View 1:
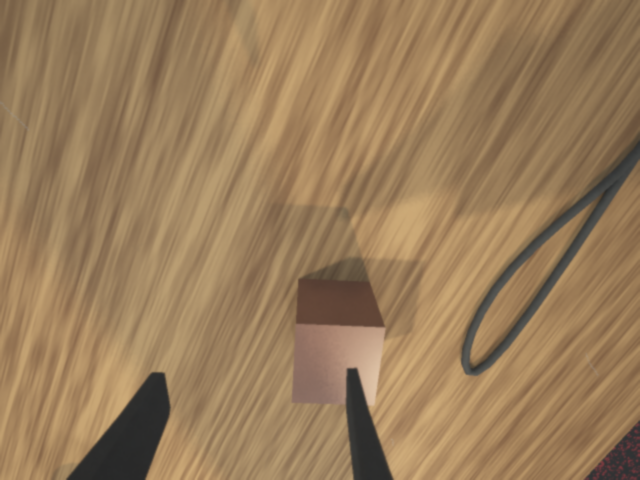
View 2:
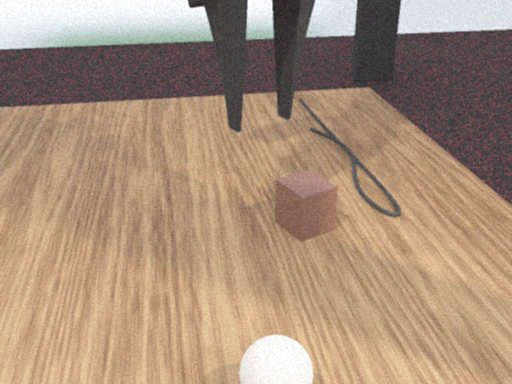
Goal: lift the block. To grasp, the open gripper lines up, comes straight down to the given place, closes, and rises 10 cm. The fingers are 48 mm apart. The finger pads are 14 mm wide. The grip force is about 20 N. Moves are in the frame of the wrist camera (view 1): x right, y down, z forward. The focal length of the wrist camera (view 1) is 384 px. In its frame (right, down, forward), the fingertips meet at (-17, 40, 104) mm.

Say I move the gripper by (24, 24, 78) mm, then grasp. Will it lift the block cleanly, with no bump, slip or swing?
Yes

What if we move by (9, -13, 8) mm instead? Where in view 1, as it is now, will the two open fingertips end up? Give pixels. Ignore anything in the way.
(210, 334) and (375, 330)

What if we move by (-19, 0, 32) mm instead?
(148, 355) and (285, 352)

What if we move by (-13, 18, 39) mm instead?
(174, 398) and (303, 395)

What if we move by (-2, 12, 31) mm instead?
(197, 390) and (334, 387)

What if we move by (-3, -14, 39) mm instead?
(202, 309) and (331, 307)

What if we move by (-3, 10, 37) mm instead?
(199, 378) and (331, 375)
